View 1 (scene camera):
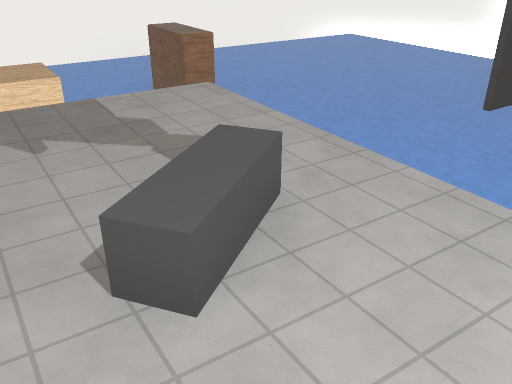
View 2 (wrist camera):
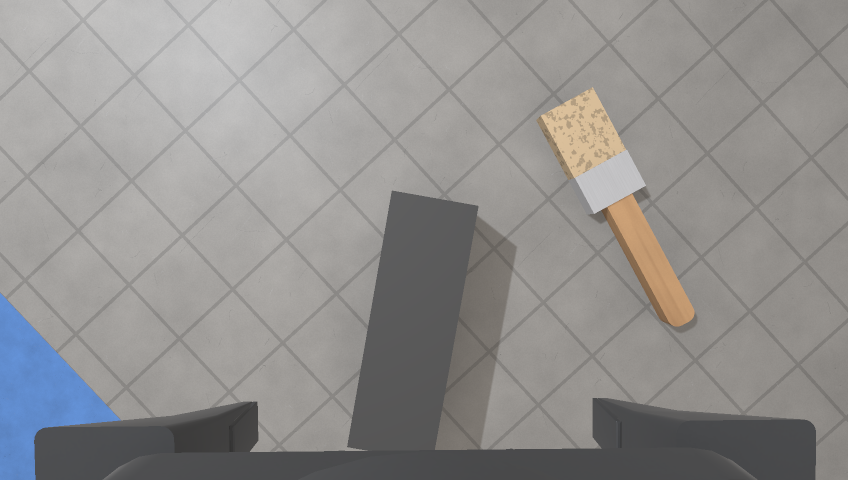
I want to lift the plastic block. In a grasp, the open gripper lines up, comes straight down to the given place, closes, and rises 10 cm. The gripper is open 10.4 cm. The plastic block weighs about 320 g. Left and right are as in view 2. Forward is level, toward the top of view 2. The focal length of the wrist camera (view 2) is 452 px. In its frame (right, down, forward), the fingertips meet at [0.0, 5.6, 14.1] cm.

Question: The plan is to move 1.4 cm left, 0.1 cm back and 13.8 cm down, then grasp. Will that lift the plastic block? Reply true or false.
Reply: true

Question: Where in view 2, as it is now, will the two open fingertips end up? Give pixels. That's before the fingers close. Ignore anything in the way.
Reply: [317, 326] and [486, 324]
